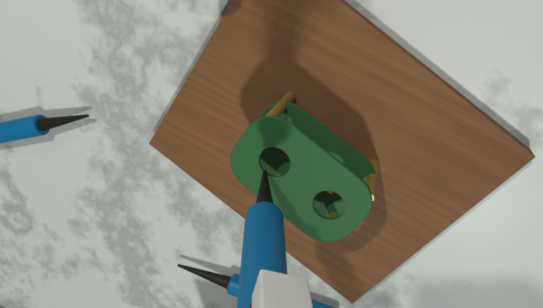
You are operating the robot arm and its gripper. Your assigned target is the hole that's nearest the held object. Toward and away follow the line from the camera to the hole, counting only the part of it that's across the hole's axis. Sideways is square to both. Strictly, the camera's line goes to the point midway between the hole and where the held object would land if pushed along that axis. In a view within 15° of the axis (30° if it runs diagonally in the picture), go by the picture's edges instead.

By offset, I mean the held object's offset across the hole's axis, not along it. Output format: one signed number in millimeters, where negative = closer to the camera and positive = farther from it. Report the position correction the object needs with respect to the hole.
-5.3
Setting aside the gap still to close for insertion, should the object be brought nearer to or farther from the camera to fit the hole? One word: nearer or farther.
nearer
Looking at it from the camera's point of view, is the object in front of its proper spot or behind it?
behind
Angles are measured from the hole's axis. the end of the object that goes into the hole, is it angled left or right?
left
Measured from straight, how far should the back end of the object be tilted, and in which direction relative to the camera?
10°, away from the camera
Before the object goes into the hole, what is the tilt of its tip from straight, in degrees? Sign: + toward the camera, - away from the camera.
-10°
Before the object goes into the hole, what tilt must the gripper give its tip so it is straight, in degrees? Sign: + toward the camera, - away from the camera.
+10°
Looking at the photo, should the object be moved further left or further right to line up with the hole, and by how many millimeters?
Further right, 1.2 mm
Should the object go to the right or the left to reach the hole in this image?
The right
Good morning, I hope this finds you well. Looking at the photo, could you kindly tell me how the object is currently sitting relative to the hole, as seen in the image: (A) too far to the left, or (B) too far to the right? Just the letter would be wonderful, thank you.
A
